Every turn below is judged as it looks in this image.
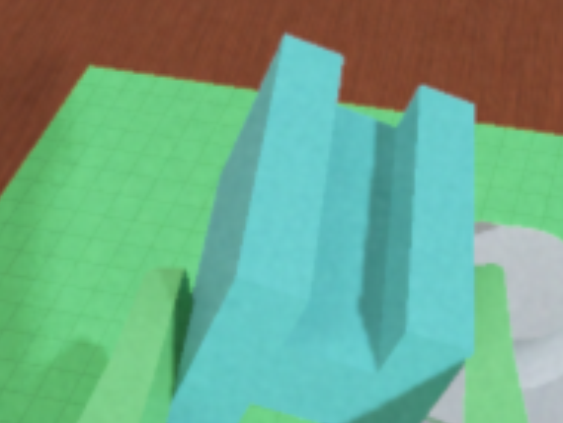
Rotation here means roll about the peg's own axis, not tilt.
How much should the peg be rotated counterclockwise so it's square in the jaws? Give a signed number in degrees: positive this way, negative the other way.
+27
